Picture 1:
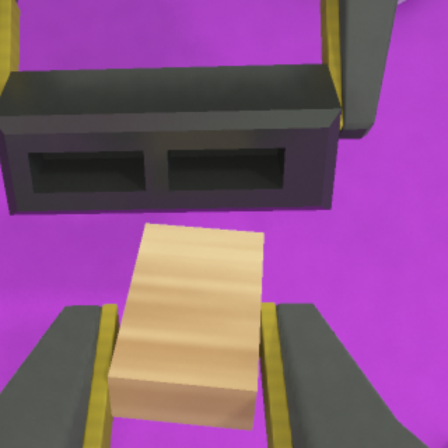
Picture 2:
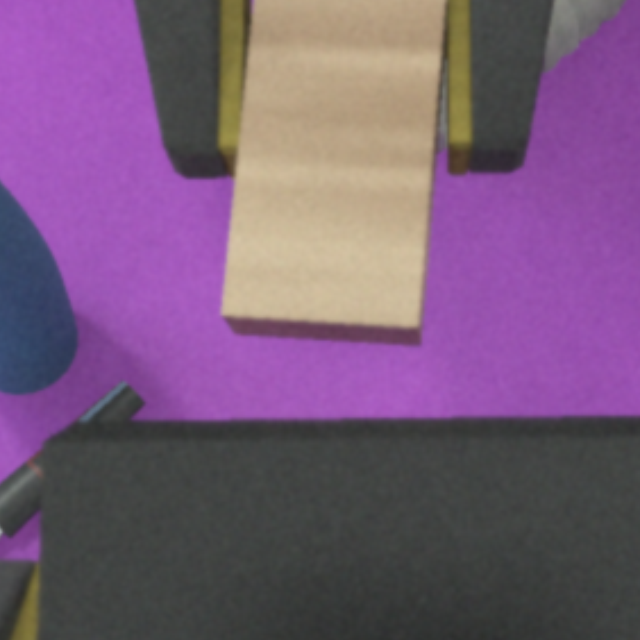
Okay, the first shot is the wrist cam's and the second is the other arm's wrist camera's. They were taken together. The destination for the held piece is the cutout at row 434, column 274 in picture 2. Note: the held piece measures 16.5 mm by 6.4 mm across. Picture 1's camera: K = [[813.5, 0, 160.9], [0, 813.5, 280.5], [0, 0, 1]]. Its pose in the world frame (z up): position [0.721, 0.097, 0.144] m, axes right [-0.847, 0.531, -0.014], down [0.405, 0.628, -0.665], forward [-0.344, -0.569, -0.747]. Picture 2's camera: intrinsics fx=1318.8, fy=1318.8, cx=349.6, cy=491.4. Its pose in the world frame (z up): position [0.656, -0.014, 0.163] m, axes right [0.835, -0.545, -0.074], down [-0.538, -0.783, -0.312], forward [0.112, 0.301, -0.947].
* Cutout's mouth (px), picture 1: (225, 169)
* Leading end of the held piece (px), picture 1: (203, 246)
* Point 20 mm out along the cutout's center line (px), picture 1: (230, 249)
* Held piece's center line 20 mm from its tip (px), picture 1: (189, 341)
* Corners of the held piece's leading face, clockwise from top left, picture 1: (145, 223), (264, 232), (259, 269), (145, 260)
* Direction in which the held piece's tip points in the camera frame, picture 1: [0.12, -0.61, 0.78]
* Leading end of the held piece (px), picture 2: (323, 331)
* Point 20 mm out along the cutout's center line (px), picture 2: (276, 192)
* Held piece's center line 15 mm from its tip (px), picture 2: (339, 163)
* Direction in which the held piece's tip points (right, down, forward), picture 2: [-0.09, 0.99, -0.13]
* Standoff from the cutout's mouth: 10.1 mm
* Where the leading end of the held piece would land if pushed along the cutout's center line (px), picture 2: (323, 448)
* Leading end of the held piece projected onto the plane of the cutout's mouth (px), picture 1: (202, 207)

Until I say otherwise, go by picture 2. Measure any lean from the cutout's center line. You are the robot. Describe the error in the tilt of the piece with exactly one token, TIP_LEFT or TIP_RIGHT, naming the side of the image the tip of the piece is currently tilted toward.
TIP_LEFT

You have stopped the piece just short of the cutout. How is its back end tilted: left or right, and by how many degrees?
Right, 5.2°

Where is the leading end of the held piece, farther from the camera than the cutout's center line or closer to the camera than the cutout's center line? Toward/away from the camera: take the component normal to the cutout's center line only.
Farther

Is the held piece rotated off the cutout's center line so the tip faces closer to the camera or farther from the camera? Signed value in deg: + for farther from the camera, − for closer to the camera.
0.5

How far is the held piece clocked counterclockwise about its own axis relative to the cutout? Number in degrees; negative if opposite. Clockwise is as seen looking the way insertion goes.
-3.1

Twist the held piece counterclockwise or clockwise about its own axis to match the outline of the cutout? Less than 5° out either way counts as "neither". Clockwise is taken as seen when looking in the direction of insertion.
neither

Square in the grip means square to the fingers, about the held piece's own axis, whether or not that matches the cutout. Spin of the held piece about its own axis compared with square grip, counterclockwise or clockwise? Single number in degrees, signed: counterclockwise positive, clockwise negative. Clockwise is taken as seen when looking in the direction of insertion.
-3.1
